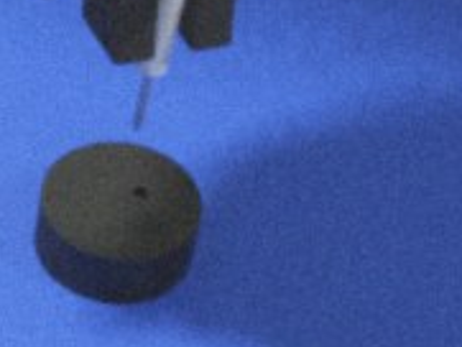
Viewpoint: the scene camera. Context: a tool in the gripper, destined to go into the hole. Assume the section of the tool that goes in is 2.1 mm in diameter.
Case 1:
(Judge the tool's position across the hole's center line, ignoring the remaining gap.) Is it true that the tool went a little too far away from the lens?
No
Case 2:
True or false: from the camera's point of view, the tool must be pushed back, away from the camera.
True
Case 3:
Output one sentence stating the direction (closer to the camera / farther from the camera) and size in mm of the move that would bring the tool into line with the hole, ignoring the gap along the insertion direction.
Move it 9.4 mm farther from the camera.
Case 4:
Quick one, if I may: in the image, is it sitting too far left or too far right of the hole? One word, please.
left
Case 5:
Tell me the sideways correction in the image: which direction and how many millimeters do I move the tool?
Right, 3.4 mm
